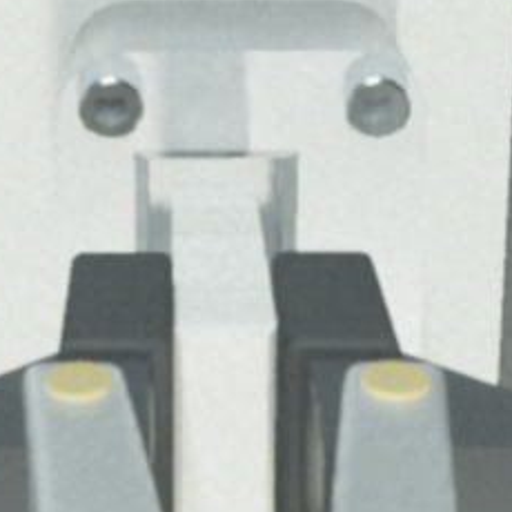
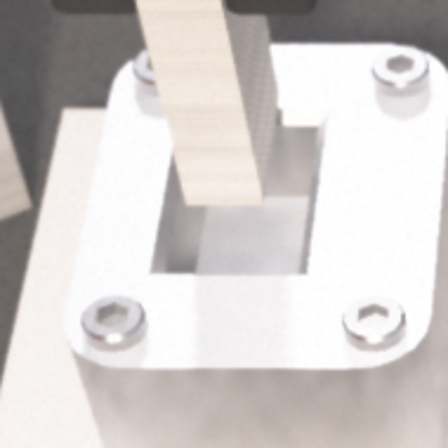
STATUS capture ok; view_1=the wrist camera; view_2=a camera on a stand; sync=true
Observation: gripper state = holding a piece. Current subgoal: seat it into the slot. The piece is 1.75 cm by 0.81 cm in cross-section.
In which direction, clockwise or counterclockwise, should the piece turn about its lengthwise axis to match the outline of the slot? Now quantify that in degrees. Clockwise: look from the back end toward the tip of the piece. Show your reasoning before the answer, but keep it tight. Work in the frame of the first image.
Across its tip, its midline runs from [178, 260] to [245, 259]
Matched to the slot, that would run from [178, 260] to [245, 259]
So it's rolled about 0°
So: 0°
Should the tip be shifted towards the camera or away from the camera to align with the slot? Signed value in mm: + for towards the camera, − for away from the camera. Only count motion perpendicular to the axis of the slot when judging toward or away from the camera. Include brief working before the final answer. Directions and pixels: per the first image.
The first image: tip at [211, 259], slot at [215, 269]
The second image: tip at [235, 152], slot at [241, 188]
Let g be the gap along the axis, d the offset away from the first image's camera, and s the offset to the right in the first image
s ≈ -0.3 mm
In the first image it looks -1.0 mm out along the axis: 0.41 g + 0.91 d = -1.0
In the second image it looks 3.9 mm out along the axis: 0.74 g - 0.66 d - 0.12 s = 3.9
Solving: g = 3.0 mm, d = -2.5 mm
So: -2.5
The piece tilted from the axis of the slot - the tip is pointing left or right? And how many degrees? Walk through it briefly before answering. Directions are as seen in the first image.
Tip at [211, 259]
30 mm back along its center line: [223, 409]
If it were straight, that would be at [222, 408]
The difference has a component of 0.6 px right
At about 12.11 px/mm, that's 0.6 / 12.11 = 0.0 mm
Its back end leans asin(0.0 / 30) = 0° that way
So: 0°
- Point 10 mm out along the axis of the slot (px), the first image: [218, 312]
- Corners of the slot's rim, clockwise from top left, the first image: [147, 163], [285, 163], [281, 372], [148, 373]
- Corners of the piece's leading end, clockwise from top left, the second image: [212, 101], [274, 101], [259, 205], [194, 204]
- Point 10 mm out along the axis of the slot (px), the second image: [226, 118]
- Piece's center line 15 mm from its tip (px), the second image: [211, 42]
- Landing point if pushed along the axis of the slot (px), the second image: [239, 173]
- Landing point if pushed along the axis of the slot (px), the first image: [211, 247]
